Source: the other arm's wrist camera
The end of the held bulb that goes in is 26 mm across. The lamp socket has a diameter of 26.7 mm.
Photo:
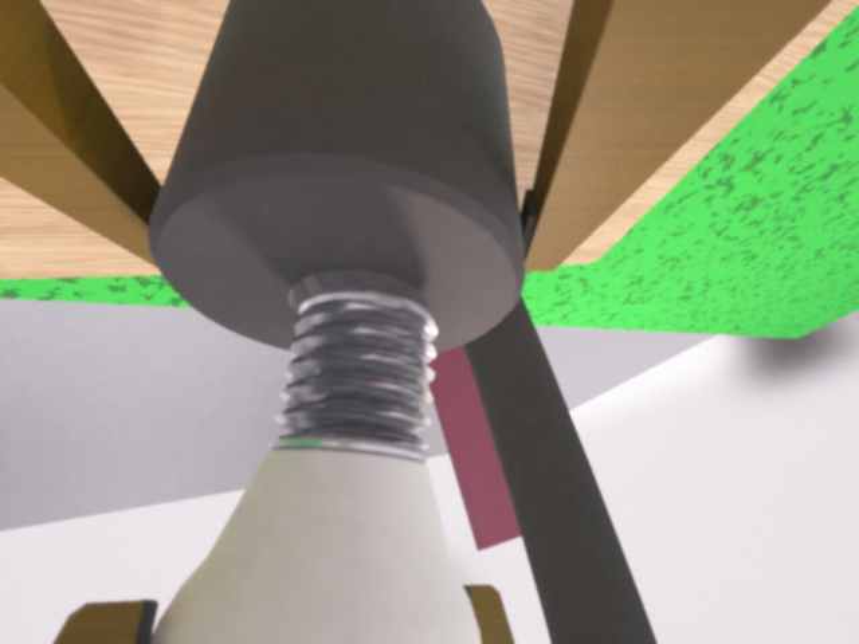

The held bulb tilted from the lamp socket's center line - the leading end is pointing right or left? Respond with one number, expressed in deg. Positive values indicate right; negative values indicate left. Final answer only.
+3

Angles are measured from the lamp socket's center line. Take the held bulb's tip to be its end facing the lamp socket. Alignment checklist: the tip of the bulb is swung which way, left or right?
right

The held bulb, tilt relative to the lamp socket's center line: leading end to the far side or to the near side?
Near side

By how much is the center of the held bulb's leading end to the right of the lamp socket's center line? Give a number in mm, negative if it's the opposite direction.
+1.9

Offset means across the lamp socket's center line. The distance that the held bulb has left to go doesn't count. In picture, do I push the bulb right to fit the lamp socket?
No

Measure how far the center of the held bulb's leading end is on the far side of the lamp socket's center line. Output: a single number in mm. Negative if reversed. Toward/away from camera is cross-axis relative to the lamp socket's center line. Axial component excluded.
-3.5

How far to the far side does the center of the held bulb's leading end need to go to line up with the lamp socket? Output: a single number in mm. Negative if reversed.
+3.5
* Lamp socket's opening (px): [360, 307]
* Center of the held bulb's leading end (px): [369, 316]
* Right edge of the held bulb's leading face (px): [431, 324]
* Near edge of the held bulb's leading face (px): [372, 288]
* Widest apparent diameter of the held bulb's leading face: 129 px
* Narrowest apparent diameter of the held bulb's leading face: 50 px
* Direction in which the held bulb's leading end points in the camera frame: [0.06, -0.92, 0.39]
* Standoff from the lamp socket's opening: 3.6 mm
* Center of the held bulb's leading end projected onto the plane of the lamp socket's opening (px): [370, 299]
